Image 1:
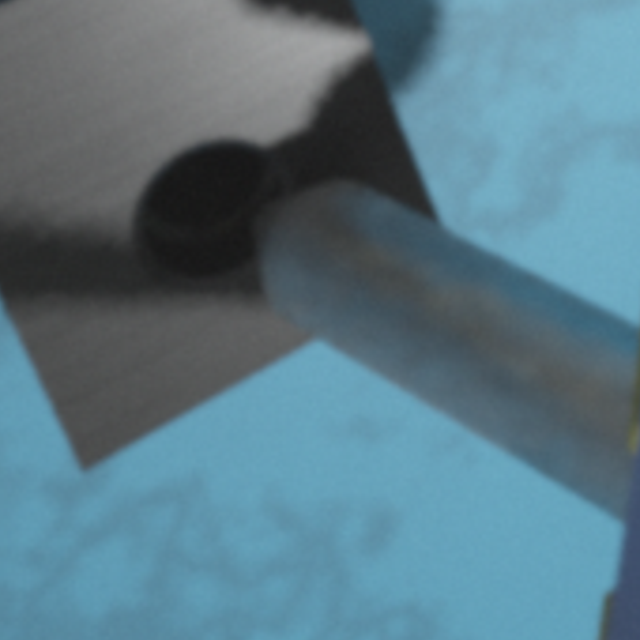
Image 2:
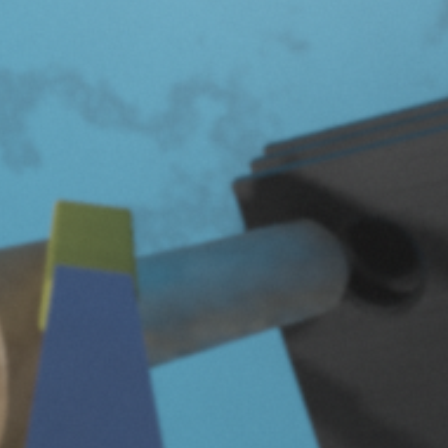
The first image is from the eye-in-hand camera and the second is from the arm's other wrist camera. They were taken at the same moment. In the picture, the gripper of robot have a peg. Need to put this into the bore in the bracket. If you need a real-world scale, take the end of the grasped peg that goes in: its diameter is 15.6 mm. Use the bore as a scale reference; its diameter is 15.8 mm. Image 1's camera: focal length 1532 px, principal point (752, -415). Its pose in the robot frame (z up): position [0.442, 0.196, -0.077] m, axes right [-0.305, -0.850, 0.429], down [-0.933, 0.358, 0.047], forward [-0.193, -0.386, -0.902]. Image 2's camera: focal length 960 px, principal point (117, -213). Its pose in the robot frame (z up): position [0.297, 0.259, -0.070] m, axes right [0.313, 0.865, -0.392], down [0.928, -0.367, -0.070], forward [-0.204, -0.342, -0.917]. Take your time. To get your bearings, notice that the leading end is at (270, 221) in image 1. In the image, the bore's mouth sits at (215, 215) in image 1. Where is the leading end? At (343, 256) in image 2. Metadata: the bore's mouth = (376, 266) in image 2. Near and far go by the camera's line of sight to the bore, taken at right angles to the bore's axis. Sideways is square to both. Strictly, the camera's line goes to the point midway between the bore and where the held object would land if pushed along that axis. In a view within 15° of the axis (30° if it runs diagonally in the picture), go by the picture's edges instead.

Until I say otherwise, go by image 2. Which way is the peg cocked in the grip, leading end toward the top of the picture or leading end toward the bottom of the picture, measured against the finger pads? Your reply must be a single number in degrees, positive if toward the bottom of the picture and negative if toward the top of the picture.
0

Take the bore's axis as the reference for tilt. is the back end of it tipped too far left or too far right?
left

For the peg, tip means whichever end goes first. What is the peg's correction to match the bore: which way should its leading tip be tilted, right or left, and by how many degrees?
Left, 28 degrees

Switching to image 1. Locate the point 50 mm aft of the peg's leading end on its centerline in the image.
(588, 397)

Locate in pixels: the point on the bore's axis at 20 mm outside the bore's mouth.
(236, 295)

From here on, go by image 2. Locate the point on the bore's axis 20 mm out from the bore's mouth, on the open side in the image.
(359, 311)

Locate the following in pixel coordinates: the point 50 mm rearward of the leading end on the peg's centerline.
(139, 312)

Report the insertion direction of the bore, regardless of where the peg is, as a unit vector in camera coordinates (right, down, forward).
[0.39, 0.07, 0.92]

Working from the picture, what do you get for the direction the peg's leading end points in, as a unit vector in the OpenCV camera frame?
[0.78, 0.12, 0.61]

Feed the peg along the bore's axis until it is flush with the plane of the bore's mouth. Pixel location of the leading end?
(344, 253)

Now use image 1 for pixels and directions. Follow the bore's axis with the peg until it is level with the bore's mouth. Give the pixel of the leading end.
(268, 216)

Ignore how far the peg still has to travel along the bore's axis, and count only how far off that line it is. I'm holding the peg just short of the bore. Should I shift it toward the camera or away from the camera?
I should shift it toward the camera.

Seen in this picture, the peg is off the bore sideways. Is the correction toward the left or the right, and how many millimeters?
Toward the left, 5.4 mm

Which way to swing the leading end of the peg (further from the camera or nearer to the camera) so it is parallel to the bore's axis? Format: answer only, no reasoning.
further

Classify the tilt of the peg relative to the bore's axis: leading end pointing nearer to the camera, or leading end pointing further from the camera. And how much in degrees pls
nearer, 12°
